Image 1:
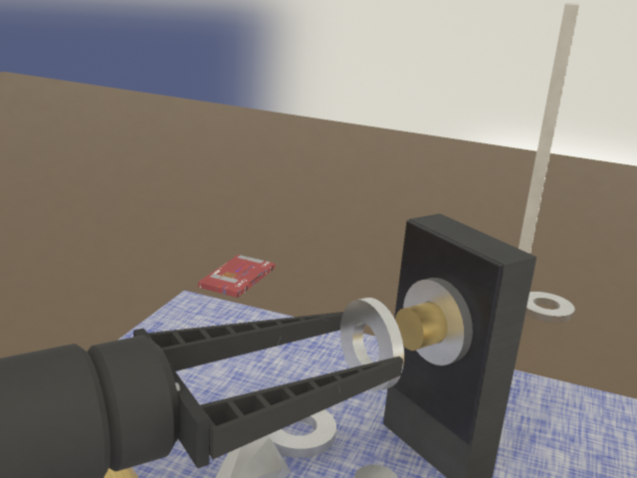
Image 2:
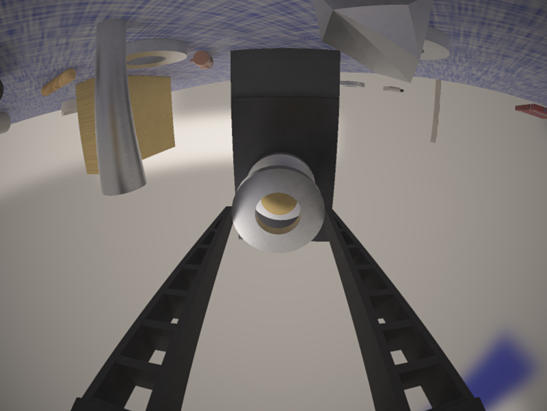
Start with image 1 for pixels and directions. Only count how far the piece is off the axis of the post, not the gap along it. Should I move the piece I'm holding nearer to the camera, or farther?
I should move it nearer.
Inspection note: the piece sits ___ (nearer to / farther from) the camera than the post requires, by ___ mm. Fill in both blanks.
Farther from, 2.3 mm
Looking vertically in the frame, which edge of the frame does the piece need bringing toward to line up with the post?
The top edge
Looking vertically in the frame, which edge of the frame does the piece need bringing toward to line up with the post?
The top edge
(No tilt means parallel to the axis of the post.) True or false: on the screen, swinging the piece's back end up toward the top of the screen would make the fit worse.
True
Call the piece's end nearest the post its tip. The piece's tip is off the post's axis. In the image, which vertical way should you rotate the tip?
Up
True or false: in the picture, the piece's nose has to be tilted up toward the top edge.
True
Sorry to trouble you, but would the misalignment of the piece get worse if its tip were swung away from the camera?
No
